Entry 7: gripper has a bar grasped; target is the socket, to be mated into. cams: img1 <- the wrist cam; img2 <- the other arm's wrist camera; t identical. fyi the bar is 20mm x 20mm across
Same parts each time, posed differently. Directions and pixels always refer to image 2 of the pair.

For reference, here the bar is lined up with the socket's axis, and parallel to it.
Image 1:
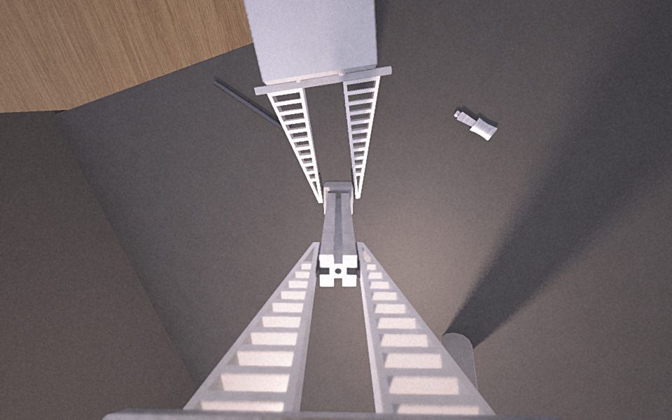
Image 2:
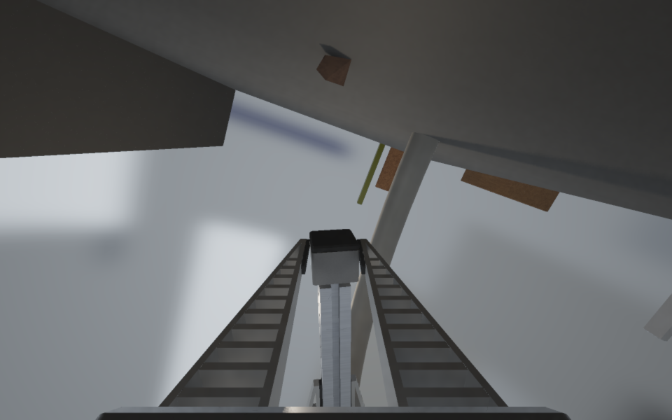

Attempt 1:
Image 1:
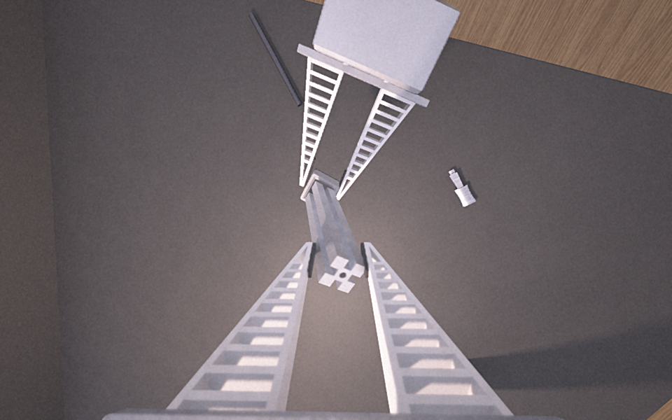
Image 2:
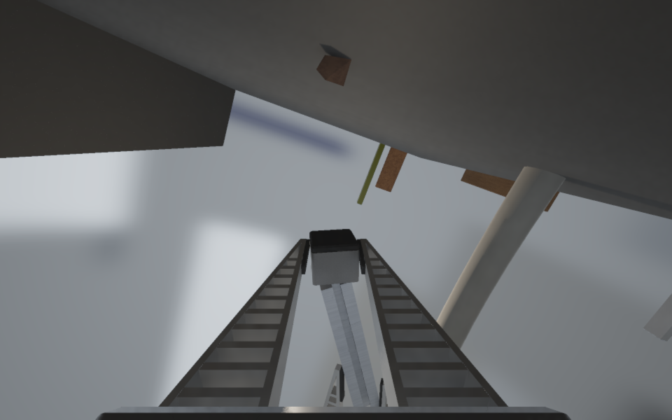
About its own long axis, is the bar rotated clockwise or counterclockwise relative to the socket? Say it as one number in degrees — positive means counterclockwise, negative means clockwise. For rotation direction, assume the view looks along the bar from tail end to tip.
-2

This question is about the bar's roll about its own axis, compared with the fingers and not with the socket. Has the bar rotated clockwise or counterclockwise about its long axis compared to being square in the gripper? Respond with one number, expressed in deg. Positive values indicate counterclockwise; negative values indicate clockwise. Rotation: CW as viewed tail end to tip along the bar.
-32

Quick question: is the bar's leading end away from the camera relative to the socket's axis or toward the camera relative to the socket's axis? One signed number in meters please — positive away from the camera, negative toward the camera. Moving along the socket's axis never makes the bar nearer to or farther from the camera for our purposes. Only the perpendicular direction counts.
0.0000

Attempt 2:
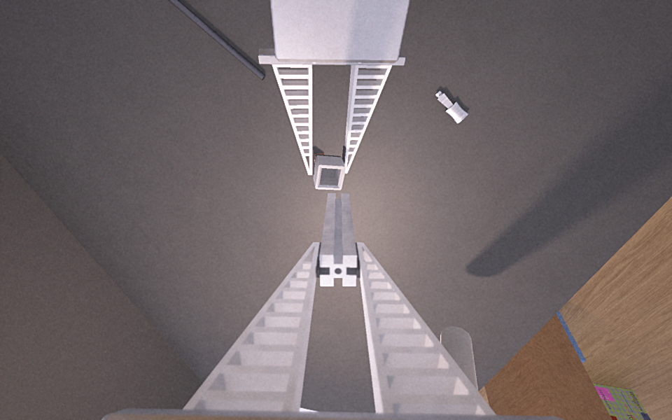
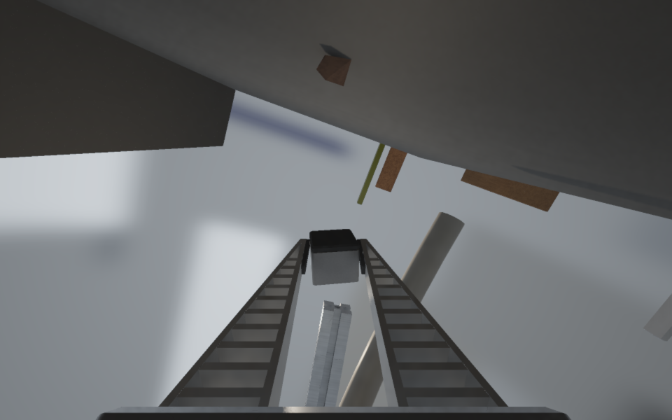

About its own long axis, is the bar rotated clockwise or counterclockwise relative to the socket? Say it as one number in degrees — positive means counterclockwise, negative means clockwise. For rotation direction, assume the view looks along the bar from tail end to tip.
8

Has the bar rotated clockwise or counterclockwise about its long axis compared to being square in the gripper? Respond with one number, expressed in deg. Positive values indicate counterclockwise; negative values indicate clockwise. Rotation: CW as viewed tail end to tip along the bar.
0

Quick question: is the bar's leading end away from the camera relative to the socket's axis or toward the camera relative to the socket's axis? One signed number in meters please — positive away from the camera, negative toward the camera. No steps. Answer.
0.0085
